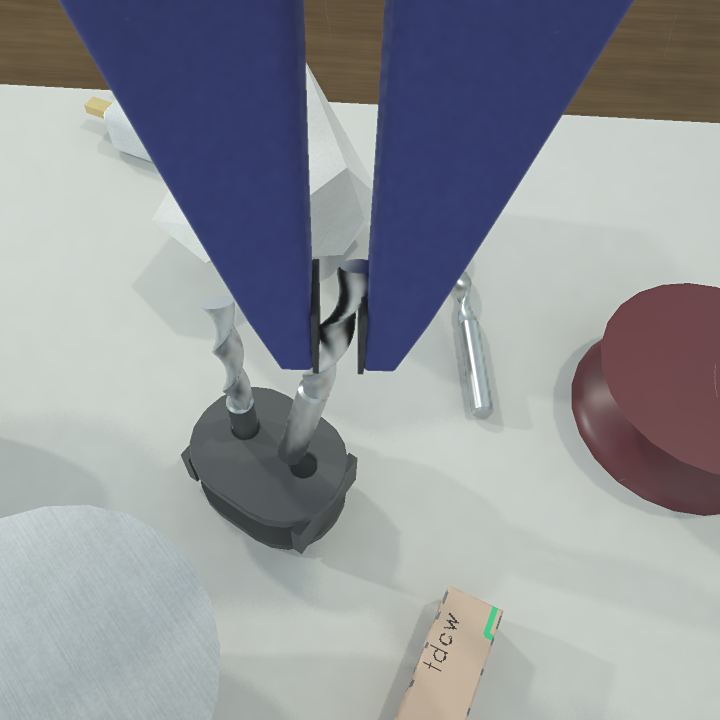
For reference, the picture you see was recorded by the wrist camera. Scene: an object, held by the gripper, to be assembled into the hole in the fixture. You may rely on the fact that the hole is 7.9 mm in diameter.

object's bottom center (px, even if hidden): (290, 453)
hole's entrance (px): (303, 464)
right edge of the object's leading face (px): (301, 453)
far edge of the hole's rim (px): (302, 451)
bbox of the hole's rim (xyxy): [289, 451, 317, 477]
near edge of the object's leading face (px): (291, 463)
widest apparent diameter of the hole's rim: 28 px
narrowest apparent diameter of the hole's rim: 26 px
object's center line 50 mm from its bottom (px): (326, 355)
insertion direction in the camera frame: [-0.03, 0.53, 0.85]
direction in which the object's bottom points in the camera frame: [-0.24, 0.53, 0.81]
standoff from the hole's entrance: 7 mm
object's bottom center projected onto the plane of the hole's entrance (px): (292, 464)
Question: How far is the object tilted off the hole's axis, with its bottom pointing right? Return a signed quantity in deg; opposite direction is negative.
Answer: -12
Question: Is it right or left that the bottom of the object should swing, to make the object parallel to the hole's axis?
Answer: right
